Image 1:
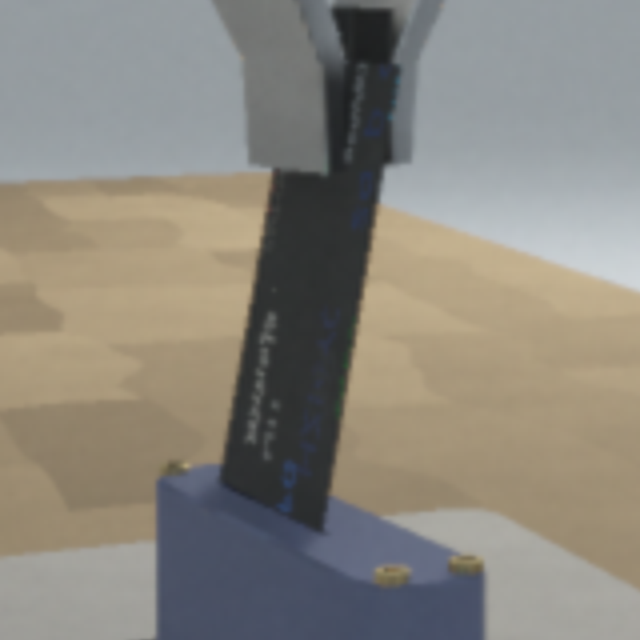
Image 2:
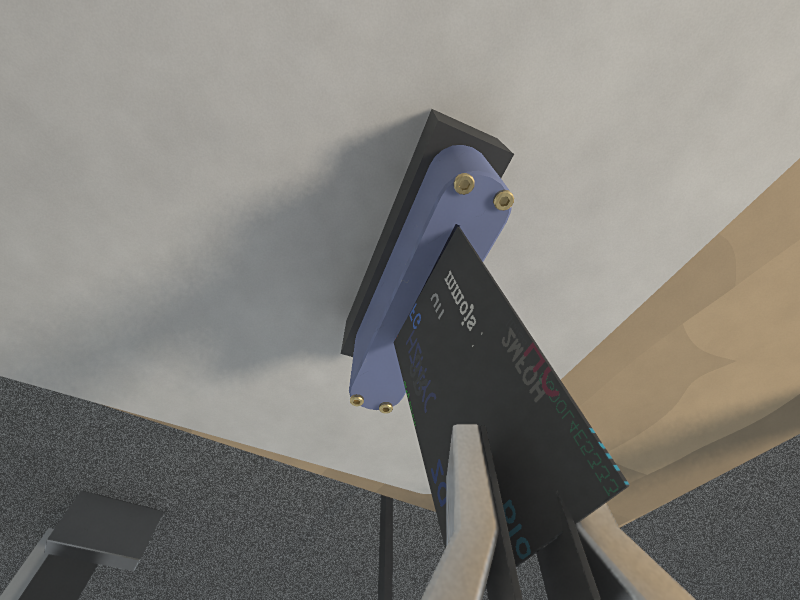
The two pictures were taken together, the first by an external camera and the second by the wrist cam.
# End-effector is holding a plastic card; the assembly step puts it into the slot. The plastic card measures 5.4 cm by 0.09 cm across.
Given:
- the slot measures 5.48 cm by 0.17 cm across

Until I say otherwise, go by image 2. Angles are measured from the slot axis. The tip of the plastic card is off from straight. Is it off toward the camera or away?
toward
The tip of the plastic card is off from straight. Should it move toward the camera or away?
away
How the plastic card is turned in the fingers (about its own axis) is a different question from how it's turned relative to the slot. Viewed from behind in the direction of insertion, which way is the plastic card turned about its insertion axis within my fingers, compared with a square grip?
Clockwise
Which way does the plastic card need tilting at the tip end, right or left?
Right
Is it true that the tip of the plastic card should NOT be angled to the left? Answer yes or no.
yes
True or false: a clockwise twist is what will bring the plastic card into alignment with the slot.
False
